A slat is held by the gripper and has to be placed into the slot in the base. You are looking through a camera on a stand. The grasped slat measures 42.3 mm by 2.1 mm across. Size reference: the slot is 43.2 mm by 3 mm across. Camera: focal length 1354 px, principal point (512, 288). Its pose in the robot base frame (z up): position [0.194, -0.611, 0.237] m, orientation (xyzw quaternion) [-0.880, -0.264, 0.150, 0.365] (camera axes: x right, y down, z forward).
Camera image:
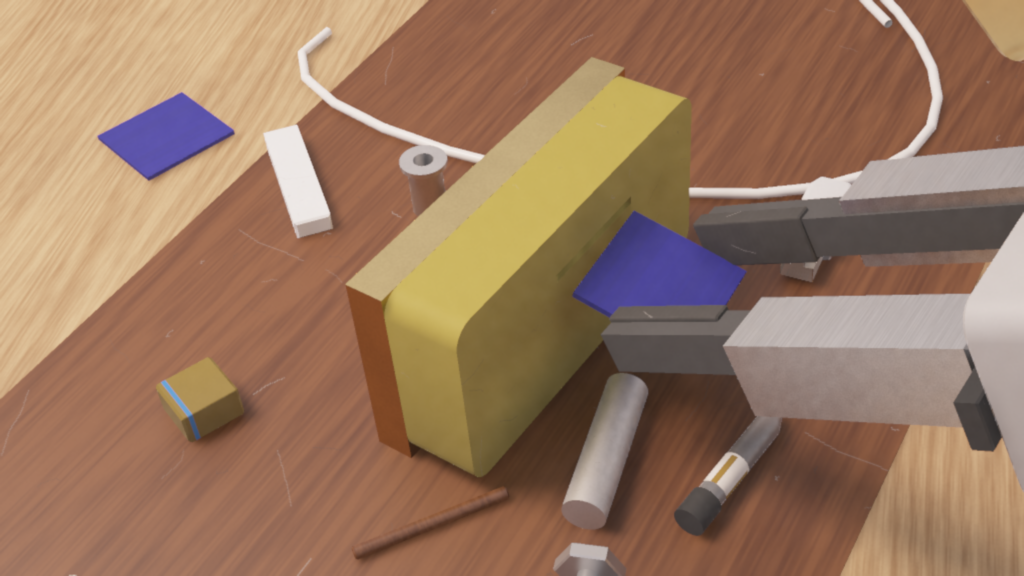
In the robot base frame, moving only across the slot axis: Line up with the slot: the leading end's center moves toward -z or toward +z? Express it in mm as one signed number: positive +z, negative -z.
3
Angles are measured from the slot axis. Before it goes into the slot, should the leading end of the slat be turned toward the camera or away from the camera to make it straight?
away
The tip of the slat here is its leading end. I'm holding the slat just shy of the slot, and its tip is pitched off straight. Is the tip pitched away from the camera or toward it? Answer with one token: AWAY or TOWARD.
TOWARD
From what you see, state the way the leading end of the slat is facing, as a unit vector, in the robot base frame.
[-0.96, -0.09, 0.28]
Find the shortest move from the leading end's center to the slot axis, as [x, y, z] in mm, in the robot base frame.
[0.0, 1.7, 2.6]
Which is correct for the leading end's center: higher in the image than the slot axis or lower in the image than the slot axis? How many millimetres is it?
3 mm lower
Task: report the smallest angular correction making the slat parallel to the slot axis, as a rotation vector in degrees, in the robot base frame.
[0, -16, -5]
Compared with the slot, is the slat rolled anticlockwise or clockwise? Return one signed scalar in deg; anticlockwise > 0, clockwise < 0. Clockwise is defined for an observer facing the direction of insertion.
-1
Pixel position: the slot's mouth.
(594, 238)
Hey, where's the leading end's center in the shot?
(603, 252)
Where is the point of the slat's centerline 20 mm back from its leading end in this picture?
(659, 282)
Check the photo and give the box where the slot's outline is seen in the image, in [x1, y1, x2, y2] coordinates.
[556, 196, 630, 282]
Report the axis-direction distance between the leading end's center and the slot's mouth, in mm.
4
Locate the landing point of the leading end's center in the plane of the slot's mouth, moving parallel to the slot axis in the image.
(592, 247)
